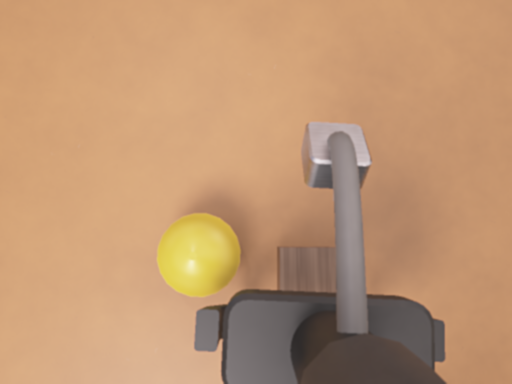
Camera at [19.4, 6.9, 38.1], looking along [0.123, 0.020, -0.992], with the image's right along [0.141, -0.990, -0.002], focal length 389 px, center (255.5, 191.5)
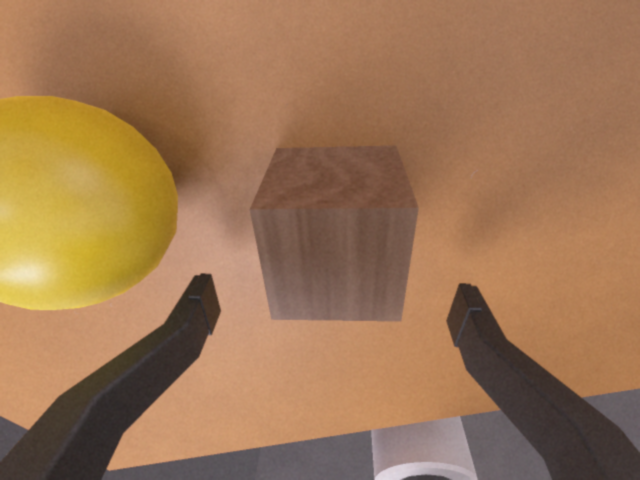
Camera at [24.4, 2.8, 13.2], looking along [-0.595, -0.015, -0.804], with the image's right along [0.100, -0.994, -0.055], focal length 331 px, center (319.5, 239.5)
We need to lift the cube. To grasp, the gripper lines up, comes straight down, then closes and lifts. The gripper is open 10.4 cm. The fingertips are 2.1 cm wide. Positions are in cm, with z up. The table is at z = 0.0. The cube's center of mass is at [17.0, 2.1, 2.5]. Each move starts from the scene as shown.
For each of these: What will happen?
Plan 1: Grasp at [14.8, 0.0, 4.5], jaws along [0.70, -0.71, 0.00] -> It slips out as the fingers close.
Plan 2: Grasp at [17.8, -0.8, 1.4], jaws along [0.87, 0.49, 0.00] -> It slips out as the fingers close.
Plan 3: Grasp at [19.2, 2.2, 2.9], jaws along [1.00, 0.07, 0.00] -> It's held firmly, and lifts cleanly.
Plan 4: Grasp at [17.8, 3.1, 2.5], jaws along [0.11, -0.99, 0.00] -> A finger hits the ball on the way in.
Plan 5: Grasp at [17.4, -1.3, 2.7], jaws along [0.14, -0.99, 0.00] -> A finger hits the cube on the way in.
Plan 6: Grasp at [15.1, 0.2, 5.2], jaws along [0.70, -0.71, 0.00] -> The fingers miss it, and close on air.
